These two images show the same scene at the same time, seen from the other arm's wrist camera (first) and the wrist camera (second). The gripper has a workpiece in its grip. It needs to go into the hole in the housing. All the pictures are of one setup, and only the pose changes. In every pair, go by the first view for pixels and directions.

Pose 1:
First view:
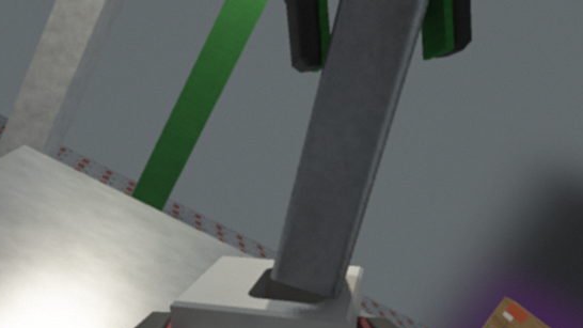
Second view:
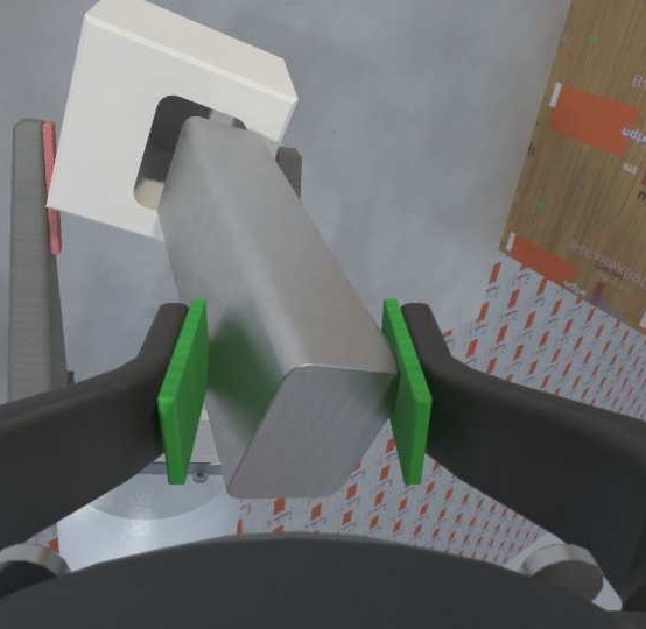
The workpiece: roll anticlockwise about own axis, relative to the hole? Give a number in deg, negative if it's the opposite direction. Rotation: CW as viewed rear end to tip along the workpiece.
0
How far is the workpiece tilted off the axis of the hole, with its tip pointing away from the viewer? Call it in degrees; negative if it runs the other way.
2
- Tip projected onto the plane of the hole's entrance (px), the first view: (310, 285)
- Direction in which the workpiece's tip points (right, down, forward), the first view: [-0.20, 0.91, 0.37]

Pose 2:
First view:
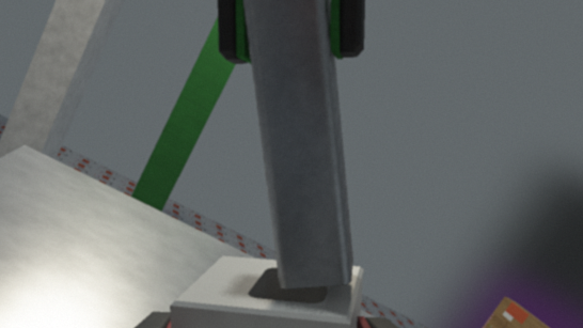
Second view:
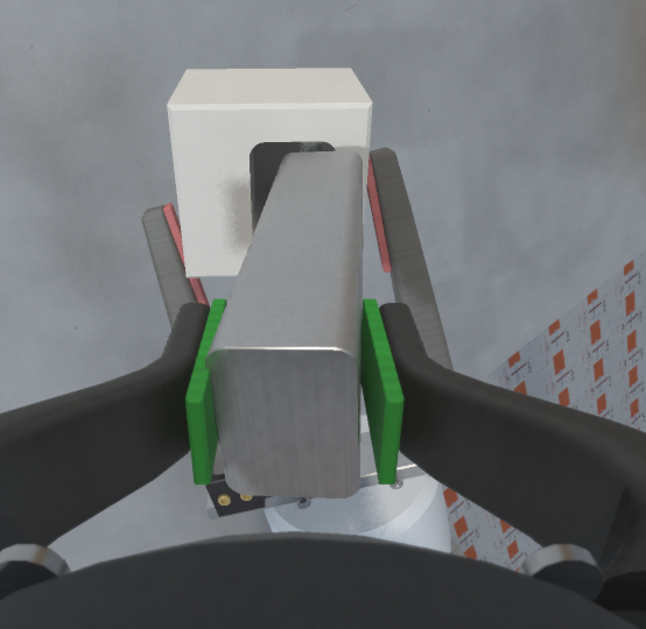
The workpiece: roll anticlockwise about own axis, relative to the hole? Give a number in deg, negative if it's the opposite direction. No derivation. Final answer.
4
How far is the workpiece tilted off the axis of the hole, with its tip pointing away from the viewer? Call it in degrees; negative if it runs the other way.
-2
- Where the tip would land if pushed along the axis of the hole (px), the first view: (317, 286)
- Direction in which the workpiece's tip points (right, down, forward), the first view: [0.14, 0.95, 0.27]

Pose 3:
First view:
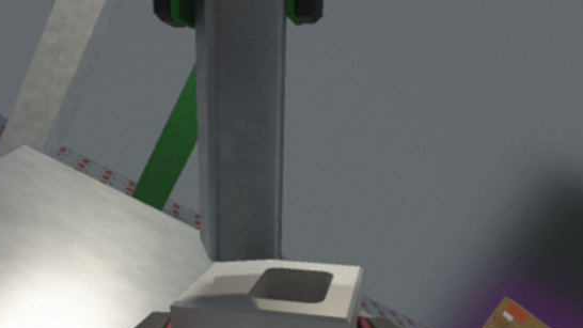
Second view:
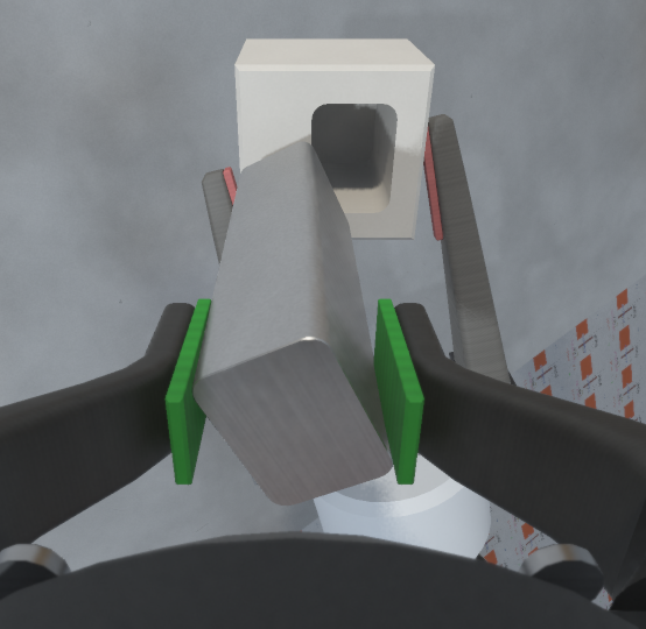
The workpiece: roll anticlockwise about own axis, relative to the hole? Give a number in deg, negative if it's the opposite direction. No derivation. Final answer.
26
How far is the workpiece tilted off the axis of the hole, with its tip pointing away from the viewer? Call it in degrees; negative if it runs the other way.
0
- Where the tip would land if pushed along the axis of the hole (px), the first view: (238, 286)
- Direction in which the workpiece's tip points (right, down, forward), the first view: [0.00, 0.95, 0.32]
